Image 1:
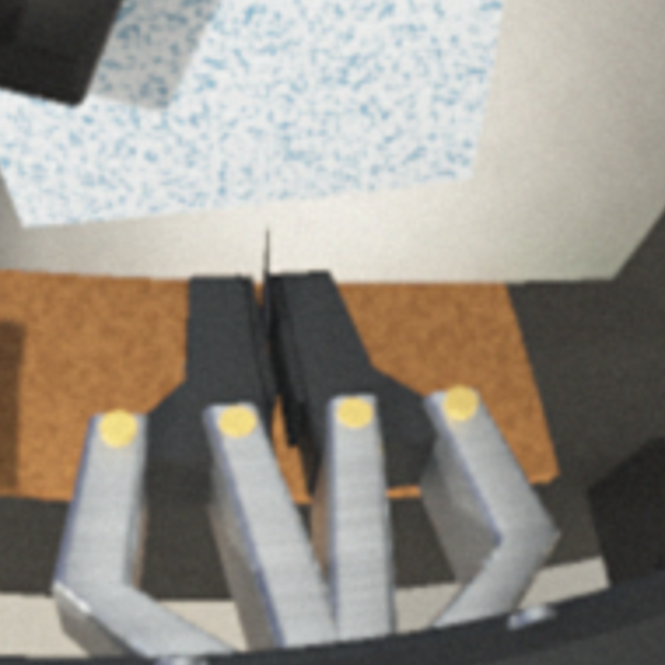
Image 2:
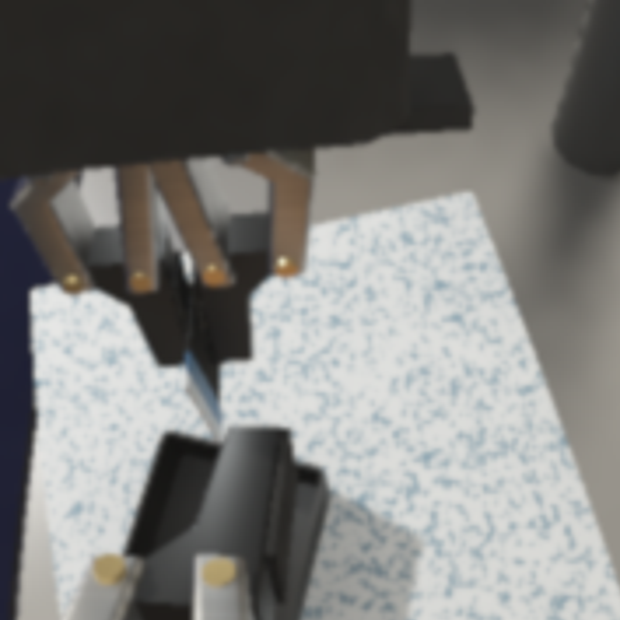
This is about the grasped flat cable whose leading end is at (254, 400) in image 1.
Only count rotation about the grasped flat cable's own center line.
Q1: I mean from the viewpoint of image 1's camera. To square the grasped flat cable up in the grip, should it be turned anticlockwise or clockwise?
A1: anticlockwise

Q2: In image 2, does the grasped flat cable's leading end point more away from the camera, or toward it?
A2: toward
